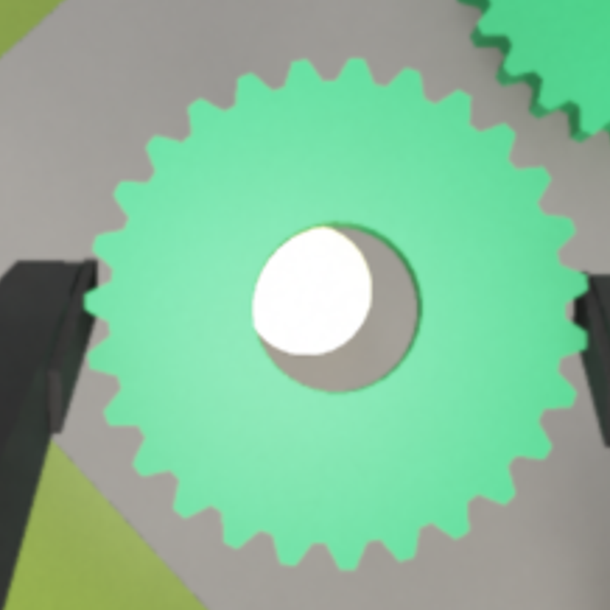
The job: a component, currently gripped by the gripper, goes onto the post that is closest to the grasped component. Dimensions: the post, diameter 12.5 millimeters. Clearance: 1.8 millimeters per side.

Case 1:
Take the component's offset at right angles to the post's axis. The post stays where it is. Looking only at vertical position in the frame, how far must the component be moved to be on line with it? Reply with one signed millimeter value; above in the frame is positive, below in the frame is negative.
+1.9 mm
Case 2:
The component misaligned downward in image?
Yes
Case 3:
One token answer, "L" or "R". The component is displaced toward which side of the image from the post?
R
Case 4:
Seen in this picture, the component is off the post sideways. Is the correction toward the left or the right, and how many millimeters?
Toward the left, 2.9 mm
